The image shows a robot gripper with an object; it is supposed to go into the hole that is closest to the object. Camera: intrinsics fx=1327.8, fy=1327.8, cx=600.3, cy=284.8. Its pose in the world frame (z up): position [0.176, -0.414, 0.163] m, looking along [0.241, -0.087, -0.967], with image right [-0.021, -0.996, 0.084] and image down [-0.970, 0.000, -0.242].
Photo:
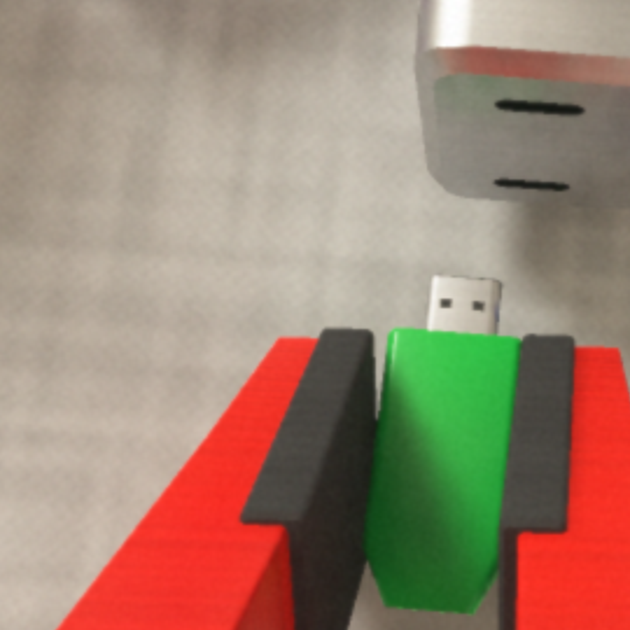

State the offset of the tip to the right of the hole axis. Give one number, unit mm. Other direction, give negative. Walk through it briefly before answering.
Tip at (466, 278), hole at (531, 184)
Gap along the axis ≈ 11.0 mm
Pushed straight in, it lands at (473, 186)
Its miss has a component of 58.3 px to the left
Scale that way ≈ 8.76 px/mm
Offset = 58.3 / 8.76 = 6.7 mm
So: -6.7

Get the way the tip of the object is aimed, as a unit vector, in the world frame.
[0.99, -0.10, -0.01]

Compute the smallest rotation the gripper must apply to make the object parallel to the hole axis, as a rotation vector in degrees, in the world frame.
[0, 0, 2]

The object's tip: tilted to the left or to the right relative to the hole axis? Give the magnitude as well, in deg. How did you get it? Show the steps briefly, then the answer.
Tip at (466, 278)
30 mm back along its center line: (436, 548)
If it were straight, that would be at (446, 549)
The difference has a component of 9.6 px to the left
At about 9.37 px/mm, that's 9.6 / 9.37 = 1.0 mm
Its back end leans asin(1.0 / 30) = 2° that way, so its tip points to the right
So: Right, 2°

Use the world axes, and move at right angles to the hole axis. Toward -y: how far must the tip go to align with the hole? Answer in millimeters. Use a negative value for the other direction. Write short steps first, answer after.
Move to the right ≈ 6.6 mm, along [-0.07, -1.00, -0.01]
Move further from the camera ≈ -2.1 mm, along [0.00, 0.01, -1.00]
y: 6.6 × -1.0 + -2.1 × 0.01 = -6.6 mm
So: 6.6

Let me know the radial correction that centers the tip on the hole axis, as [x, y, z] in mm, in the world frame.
[-0.5, -6.7, 2.1]

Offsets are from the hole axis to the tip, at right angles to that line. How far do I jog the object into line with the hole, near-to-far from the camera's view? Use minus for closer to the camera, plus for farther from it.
-2.1 mm

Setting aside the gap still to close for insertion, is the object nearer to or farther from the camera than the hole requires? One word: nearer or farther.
farther
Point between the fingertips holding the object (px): (449, 425)
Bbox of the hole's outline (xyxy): [493, 178, 569, 190]
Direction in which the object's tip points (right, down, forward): [0.08, -0.96, 0.25]
